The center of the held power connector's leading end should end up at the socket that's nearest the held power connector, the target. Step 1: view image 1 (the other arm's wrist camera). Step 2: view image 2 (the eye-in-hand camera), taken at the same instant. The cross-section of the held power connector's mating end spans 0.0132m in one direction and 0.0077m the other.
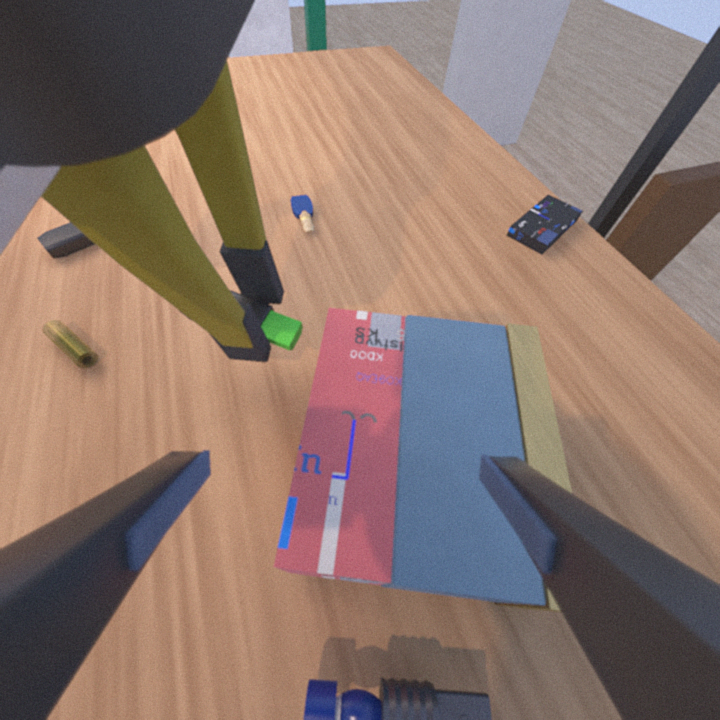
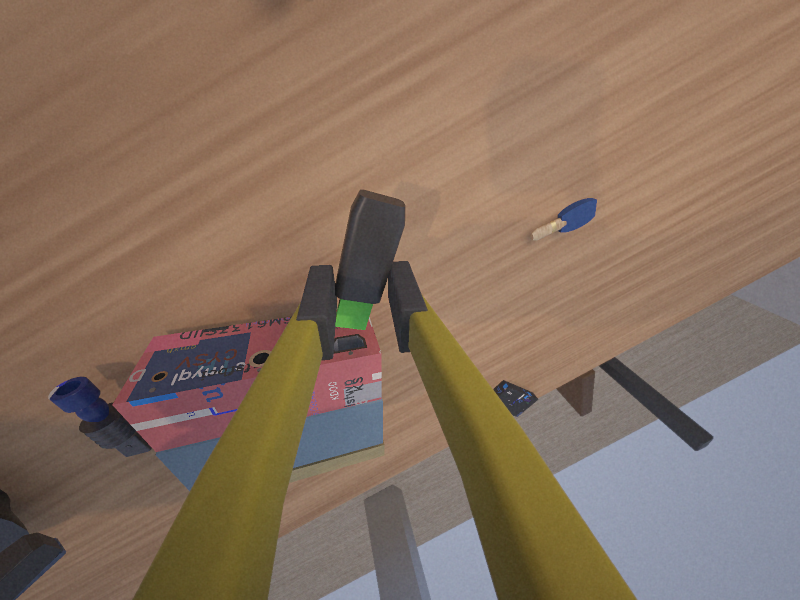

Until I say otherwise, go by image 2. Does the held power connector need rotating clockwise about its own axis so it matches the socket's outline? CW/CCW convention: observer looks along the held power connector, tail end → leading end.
No

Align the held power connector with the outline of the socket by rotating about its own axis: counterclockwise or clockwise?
Counterclockwise

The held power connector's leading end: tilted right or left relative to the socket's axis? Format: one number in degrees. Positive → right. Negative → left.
-15

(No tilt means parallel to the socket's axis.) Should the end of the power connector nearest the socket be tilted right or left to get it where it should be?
right

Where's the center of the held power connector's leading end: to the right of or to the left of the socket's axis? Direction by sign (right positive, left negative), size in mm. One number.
+2
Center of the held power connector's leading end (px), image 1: (296, 338)
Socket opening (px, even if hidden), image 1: (324, 345)
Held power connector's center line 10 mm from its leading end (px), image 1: (276, 330)
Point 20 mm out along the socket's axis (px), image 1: (280, 340)
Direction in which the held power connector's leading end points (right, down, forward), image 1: [0.93, 0.36, -0.11]
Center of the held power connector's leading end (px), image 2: (349, 322)
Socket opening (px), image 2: (348, 343)
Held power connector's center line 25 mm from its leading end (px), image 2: (362, 275)
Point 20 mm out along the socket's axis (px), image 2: (345, 309)
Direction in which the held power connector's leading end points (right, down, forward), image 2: [-0.29, 0.79, 0.54]
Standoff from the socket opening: 13 mm
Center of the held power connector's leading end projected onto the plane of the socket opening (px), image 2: (351, 344)
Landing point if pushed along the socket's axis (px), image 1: (325, 341)
